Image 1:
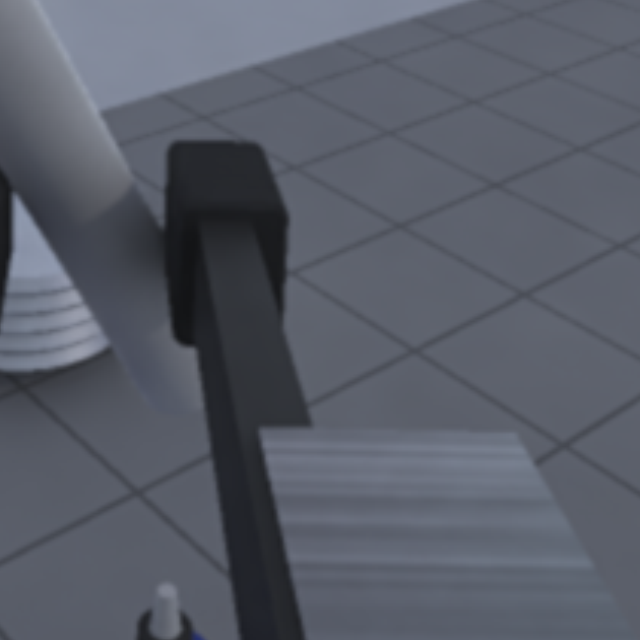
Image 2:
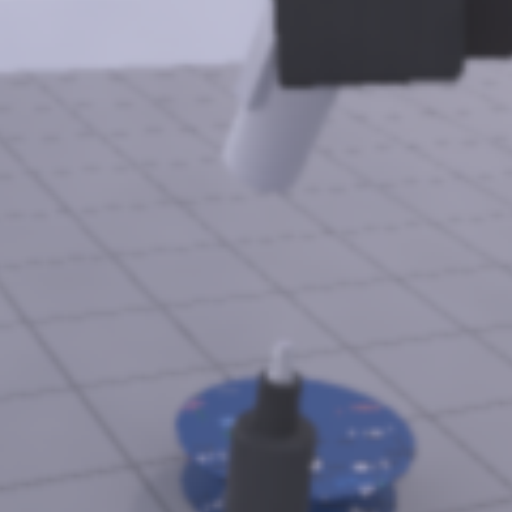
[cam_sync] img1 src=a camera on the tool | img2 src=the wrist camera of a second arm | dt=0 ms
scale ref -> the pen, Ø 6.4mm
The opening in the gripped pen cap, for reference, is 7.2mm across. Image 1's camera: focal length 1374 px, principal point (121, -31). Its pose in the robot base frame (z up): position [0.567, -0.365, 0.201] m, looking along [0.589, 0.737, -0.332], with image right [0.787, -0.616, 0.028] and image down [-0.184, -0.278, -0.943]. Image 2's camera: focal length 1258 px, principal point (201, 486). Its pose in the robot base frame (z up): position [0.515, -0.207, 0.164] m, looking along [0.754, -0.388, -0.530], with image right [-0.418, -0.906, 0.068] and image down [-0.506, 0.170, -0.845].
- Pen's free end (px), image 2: (284, 343)
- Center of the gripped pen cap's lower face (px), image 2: (262, 163)
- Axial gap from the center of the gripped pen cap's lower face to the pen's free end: 22 mm
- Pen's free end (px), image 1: (167, 590)
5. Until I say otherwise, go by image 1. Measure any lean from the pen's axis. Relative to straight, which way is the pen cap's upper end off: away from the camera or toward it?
Its upper end is off toward the camera.
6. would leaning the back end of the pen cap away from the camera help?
yes
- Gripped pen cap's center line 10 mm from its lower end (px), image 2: (288, 101)
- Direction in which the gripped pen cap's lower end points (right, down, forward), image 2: [-0.25, 0.49, 0.83]
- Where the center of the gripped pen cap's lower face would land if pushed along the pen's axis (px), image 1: (176, 552)
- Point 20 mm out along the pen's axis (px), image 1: (175, 427)
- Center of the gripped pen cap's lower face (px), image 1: (185, 374)
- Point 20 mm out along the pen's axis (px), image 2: (302, 191)
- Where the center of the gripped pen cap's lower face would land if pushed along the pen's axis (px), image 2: (245, 333)
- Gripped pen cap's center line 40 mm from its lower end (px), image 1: (26, 100)
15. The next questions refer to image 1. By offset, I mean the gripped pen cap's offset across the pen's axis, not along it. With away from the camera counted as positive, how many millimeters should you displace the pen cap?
-5 mm
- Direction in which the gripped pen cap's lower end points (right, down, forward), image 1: [0.36, 0.74, 0.57]
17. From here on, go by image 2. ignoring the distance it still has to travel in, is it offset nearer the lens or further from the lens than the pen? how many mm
further from the lens, 2 mm
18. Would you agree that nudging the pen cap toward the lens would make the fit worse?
No
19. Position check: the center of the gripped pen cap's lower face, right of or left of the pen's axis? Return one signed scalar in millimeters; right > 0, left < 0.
-5
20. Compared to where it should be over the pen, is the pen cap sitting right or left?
left
